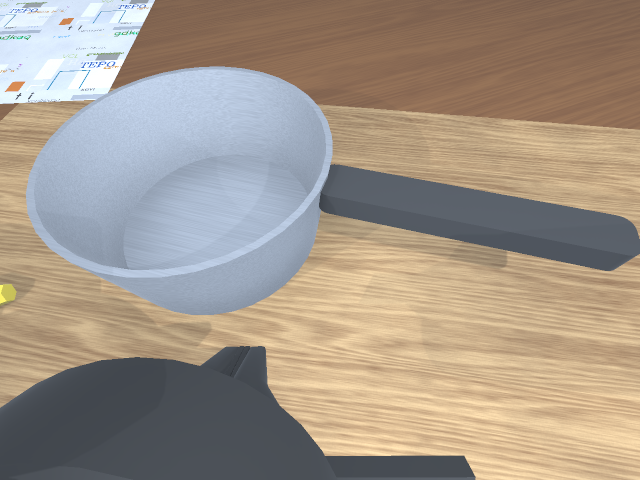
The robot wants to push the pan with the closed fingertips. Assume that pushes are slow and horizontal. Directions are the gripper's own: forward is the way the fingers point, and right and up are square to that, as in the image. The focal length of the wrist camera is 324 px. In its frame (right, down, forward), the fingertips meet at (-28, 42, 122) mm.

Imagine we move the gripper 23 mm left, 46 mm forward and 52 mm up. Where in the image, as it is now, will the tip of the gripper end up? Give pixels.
(215, 207)

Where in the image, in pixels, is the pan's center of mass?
(222, 201)

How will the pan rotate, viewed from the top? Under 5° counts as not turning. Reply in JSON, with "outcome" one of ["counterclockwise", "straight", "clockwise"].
{"outcome": "straight"}

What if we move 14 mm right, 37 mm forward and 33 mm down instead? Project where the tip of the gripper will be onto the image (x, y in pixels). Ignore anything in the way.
(293, 376)

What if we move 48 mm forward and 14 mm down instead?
(268, 331)
